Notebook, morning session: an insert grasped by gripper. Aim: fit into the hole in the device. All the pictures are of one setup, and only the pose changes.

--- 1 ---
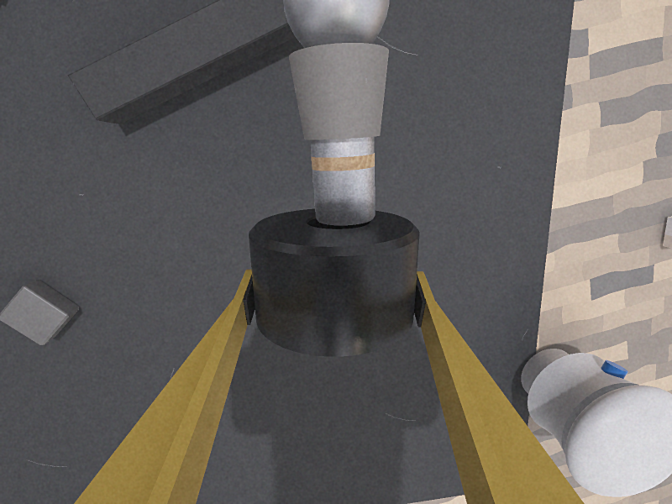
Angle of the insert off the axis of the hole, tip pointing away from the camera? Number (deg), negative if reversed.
+1

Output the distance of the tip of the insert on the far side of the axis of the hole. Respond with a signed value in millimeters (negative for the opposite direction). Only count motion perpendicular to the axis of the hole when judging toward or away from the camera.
+0.1

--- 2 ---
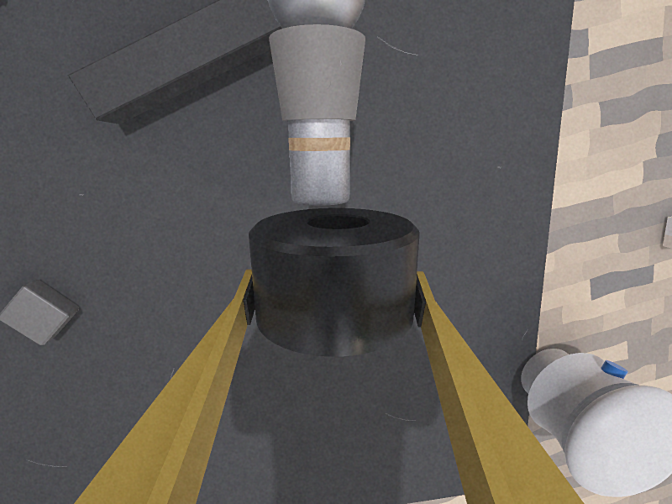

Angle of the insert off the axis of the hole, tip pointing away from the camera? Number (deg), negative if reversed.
0

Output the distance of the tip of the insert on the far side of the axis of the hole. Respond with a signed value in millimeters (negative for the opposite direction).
+4.3

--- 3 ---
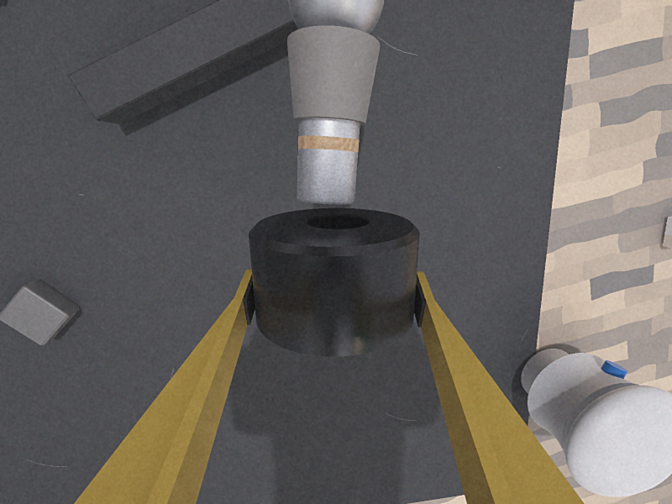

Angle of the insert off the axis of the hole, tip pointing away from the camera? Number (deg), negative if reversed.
-4

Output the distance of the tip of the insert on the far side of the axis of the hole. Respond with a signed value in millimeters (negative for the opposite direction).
+4.5

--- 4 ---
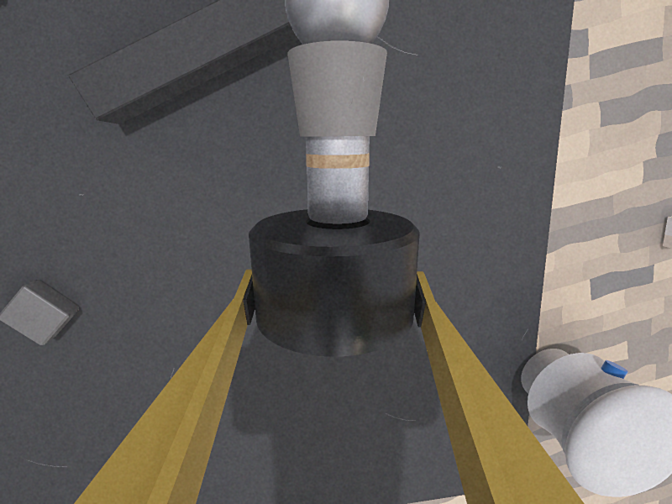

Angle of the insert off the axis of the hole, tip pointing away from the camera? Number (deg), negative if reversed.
0

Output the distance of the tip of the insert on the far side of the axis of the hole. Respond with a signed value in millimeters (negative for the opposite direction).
0.0

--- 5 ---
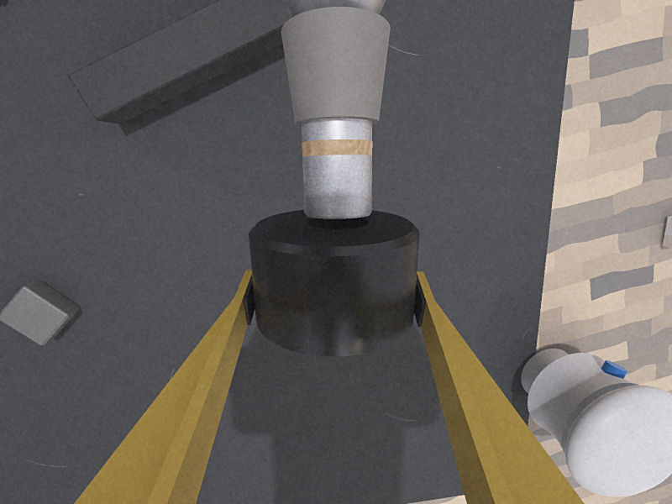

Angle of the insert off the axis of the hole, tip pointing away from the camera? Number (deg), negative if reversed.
-5

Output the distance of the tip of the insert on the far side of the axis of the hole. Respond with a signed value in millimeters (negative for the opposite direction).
-11.2

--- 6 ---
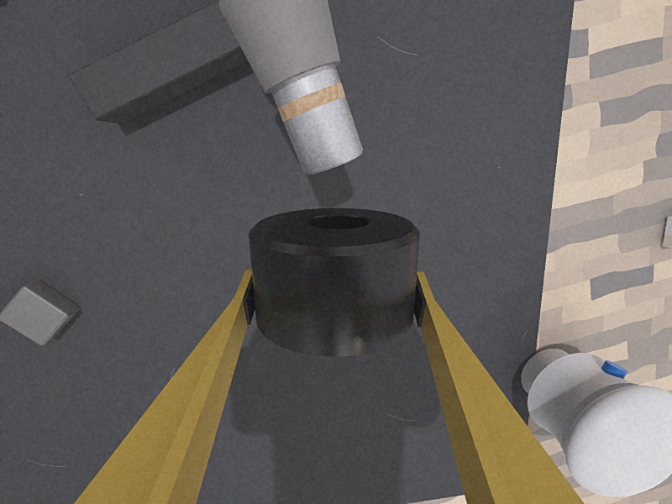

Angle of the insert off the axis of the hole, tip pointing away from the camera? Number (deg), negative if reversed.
+4

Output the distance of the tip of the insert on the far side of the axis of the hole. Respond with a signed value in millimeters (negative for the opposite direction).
-1.4

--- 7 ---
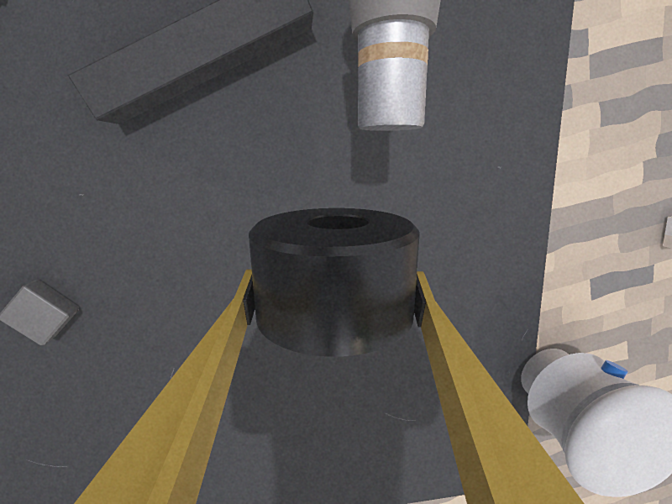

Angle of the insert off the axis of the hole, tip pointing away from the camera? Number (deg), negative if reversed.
-4

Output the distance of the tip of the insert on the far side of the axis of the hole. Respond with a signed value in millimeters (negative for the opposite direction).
-0.9

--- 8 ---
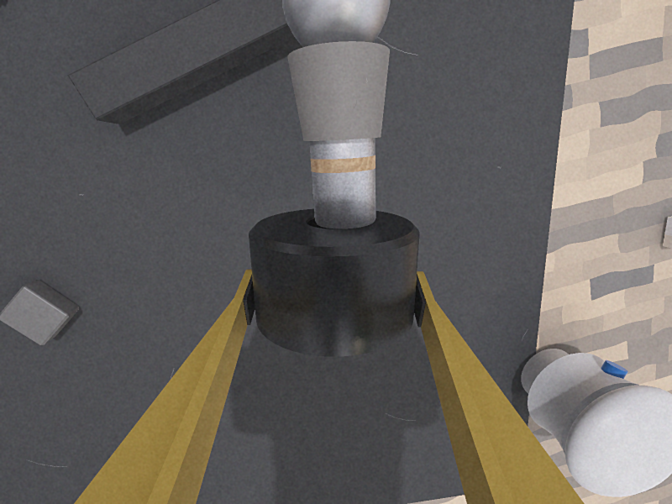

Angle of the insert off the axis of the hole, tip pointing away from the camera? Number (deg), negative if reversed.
0

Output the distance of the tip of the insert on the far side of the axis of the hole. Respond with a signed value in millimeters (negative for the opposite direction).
-2.6
